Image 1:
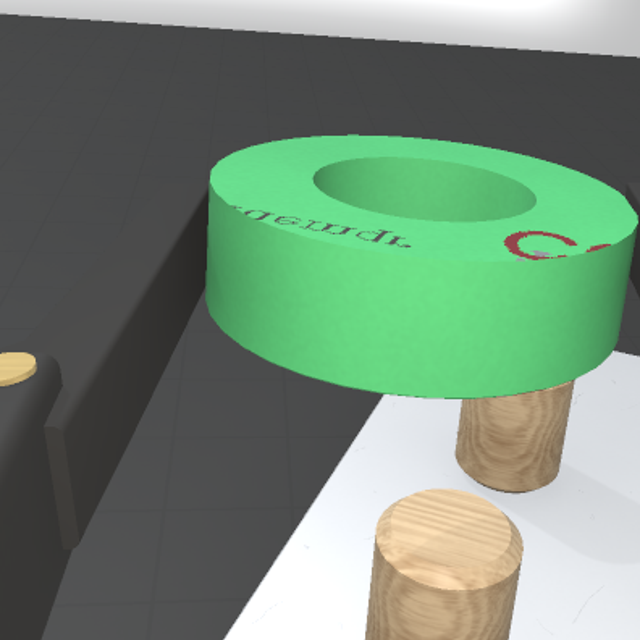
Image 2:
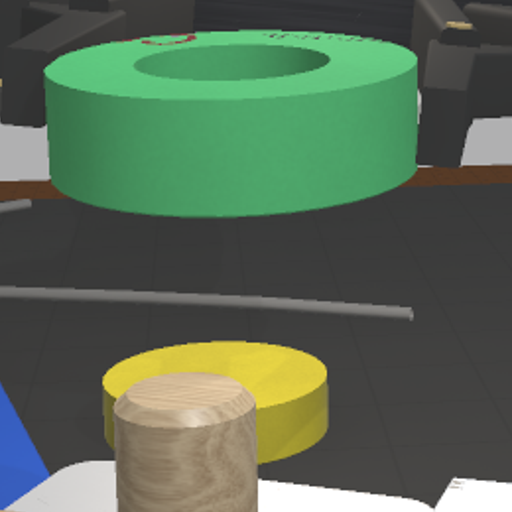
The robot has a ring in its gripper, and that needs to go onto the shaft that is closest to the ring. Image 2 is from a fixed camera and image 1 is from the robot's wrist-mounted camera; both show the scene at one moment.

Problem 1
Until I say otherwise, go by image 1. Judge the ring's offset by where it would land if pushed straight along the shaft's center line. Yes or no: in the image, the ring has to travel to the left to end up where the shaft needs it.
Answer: No
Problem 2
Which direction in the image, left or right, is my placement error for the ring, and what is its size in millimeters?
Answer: Left, 8.8 mm
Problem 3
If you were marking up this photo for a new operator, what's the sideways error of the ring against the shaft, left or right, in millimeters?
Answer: Left, 8.8 mm
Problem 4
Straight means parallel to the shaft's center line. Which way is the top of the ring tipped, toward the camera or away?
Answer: away
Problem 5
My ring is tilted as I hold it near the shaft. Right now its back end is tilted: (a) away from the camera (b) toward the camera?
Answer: a
